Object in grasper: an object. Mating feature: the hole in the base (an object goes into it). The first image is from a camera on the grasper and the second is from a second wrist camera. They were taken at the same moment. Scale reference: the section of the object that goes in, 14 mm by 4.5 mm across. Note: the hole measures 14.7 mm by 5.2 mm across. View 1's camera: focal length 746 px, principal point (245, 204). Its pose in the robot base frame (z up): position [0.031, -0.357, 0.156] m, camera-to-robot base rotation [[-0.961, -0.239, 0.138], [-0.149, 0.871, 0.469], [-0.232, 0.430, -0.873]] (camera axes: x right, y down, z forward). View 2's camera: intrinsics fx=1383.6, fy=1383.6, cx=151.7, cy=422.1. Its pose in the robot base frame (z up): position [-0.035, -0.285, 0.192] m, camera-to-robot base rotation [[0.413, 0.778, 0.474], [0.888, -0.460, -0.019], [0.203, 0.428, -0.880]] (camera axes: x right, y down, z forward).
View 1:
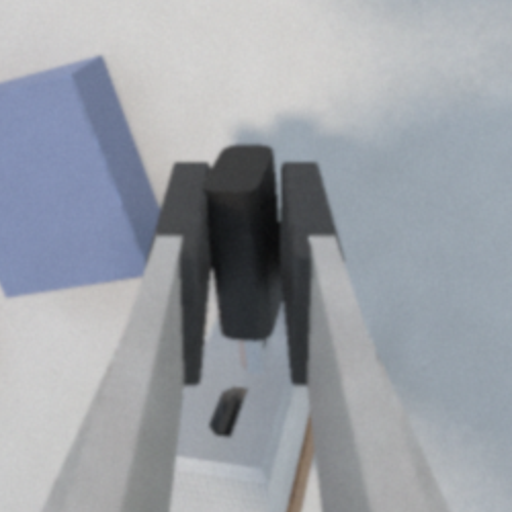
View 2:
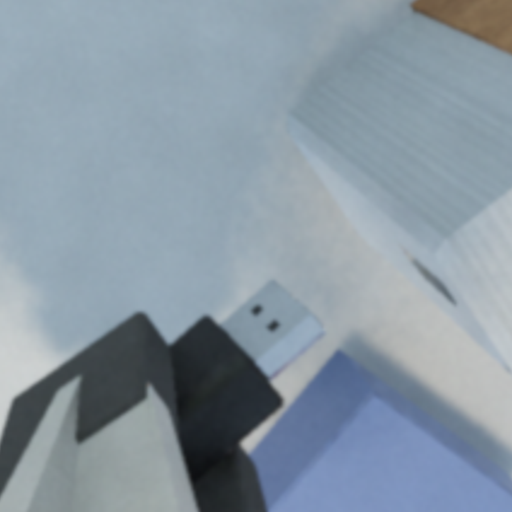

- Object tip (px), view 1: (258, 349)
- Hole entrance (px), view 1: (227, 410)
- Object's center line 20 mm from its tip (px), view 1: (249, 262)
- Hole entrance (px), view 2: (430, 277)
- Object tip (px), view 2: (302, 307)
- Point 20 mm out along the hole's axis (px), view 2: (297, 377)
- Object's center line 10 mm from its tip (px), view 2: (239, 361)
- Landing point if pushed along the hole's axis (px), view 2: (398, 234)
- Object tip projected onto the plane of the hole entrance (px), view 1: (260, 407)

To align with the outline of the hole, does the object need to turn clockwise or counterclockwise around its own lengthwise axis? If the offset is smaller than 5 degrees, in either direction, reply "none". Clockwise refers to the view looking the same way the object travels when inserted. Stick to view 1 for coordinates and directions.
none

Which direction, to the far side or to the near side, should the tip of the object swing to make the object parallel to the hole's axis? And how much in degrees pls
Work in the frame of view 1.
4 degrees to the near side

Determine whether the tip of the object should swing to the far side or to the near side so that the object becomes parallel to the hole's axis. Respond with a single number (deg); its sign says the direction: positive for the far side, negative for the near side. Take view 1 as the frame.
-4

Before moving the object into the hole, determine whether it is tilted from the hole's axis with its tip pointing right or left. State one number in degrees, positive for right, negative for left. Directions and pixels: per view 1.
3

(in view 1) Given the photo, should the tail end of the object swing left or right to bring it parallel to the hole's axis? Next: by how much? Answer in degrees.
3 degrees right
